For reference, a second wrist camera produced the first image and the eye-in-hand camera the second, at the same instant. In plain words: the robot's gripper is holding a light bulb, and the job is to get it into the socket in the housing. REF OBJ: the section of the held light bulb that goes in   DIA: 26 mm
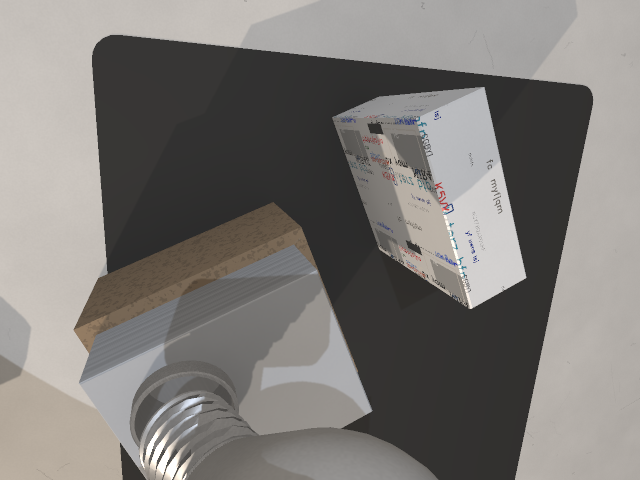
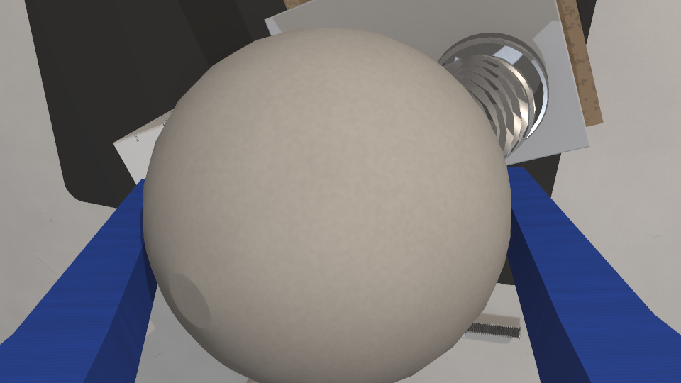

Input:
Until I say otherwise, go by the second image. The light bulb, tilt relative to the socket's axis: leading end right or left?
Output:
right
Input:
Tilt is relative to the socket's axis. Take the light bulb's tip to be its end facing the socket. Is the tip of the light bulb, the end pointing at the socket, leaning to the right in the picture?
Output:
Yes
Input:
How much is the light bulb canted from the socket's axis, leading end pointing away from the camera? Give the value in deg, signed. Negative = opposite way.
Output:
-5
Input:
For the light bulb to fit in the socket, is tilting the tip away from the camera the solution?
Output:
Yes
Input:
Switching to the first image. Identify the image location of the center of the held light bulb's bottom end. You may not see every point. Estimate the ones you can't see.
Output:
(185, 432)
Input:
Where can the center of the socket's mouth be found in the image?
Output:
(186, 418)
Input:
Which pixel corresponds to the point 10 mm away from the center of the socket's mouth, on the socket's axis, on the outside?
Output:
(187, 443)
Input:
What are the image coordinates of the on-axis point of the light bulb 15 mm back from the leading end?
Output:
(209, 464)
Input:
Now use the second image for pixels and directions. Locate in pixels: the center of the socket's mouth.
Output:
(485, 98)
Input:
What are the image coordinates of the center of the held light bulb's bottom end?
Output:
(485, 105)
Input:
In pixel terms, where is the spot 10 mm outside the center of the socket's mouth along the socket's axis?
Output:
(482, 110)
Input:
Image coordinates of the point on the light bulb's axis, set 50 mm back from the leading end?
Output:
(363, 186)
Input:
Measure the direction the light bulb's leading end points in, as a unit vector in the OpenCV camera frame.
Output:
[0.61, -0.39, 0.68]
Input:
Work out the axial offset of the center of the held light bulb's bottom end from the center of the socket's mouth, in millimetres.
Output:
5.8 mm
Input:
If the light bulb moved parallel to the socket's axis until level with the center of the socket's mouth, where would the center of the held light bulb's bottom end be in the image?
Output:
(487, 98)
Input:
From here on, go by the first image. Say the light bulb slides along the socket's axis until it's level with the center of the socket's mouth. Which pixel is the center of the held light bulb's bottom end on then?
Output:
(184, 419)
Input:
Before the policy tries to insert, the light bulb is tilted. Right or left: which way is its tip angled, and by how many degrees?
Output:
Left, 21 degrees
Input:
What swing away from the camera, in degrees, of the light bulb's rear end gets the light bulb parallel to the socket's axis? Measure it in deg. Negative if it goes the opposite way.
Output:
3
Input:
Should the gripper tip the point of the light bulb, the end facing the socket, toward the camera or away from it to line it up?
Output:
Toward the camera
